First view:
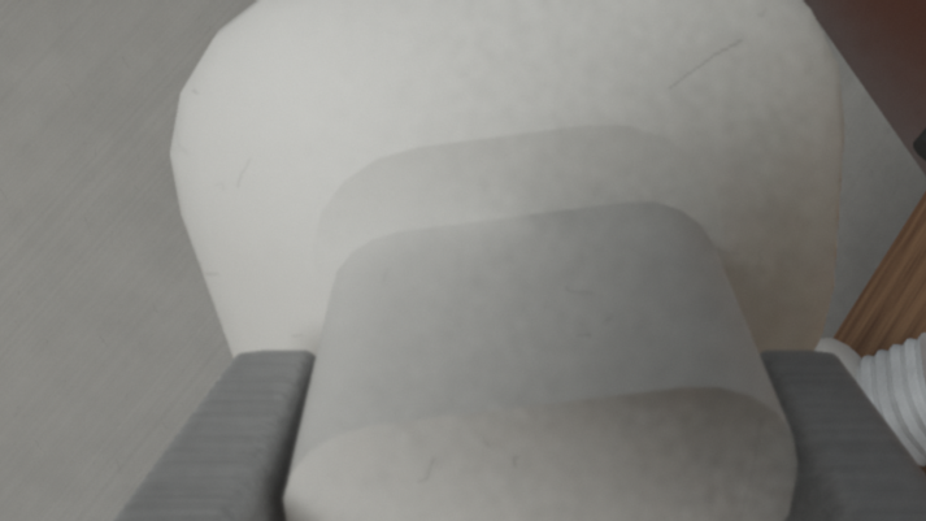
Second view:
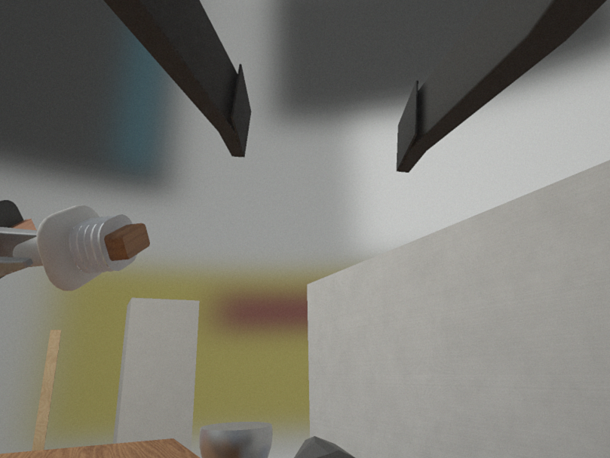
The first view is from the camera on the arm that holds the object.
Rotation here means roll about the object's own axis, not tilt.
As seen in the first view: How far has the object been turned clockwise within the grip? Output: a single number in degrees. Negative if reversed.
-6.6
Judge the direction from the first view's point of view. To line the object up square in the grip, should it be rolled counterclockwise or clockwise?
Clockwise
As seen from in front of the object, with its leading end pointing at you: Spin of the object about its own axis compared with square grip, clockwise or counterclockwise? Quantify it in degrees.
Clockwise, 6.6°
